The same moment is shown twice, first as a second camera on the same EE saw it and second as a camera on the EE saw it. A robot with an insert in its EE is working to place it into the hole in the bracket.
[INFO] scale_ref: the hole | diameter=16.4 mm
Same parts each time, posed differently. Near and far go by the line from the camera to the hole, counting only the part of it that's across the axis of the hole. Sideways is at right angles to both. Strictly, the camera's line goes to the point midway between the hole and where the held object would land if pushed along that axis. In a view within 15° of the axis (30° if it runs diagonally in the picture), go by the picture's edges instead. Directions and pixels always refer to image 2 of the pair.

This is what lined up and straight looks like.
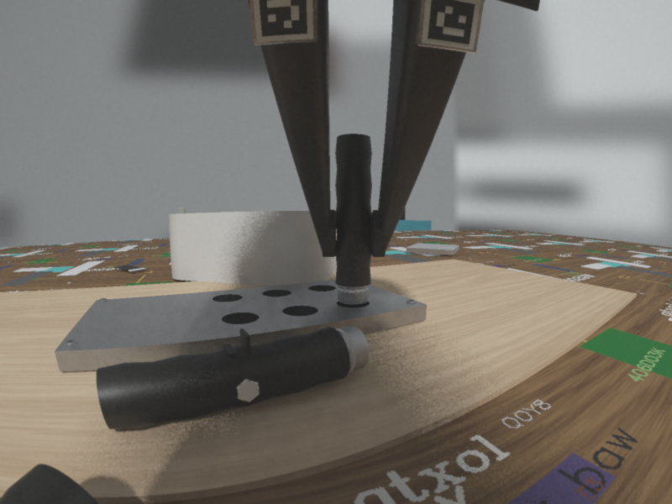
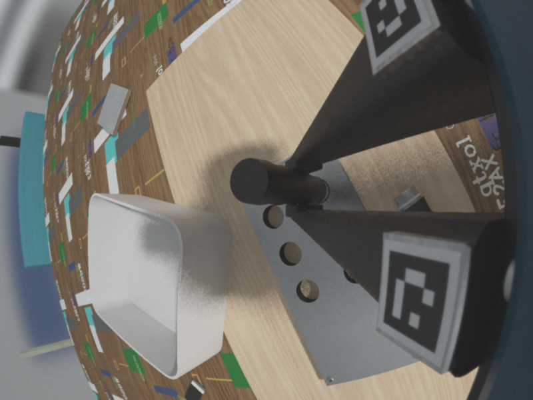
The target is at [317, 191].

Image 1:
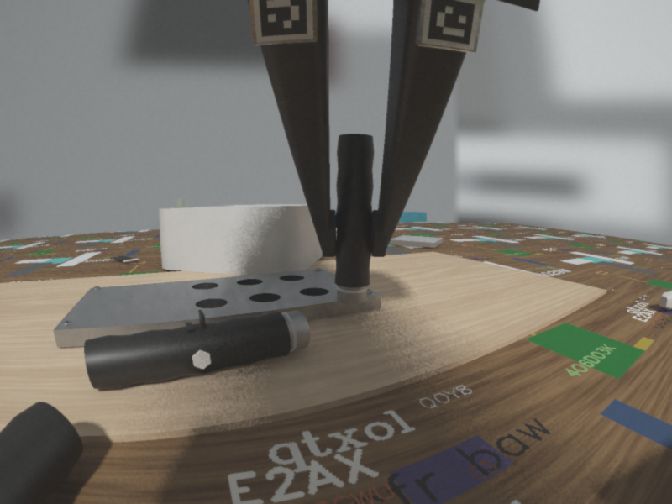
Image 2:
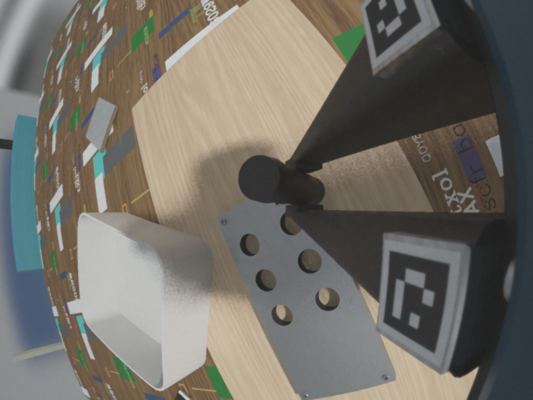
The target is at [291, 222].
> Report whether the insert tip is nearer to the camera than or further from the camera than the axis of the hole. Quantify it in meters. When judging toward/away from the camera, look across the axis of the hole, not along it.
Nearer, 0.016 m

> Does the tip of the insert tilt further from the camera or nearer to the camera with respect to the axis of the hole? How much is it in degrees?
Further, 2 degrees

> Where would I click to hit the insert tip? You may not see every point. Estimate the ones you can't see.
[314, 192]

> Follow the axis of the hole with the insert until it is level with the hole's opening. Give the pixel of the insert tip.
[314, 192]

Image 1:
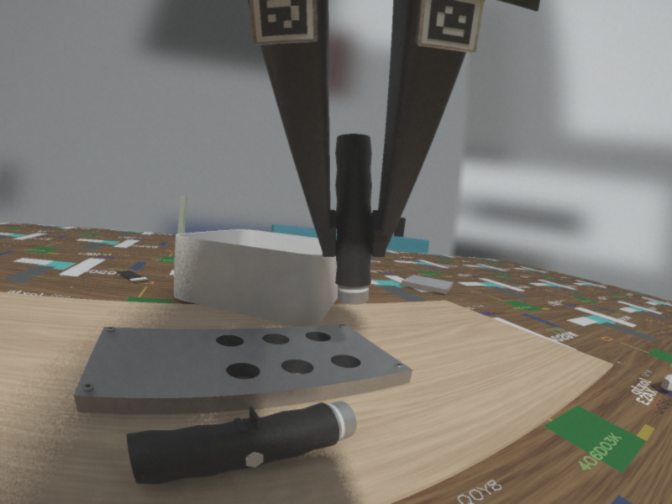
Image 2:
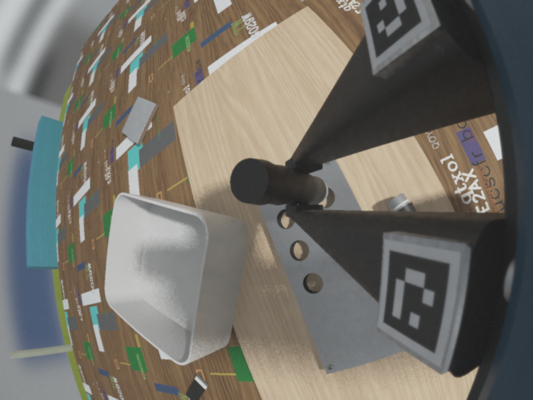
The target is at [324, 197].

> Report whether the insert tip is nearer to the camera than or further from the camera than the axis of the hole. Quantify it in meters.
Nearer, 0.005 m

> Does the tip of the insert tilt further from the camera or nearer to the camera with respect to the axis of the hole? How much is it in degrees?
Further, 3 degrees

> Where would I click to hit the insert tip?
[317, 191]

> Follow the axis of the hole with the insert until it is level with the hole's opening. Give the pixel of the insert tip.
[331, 199]
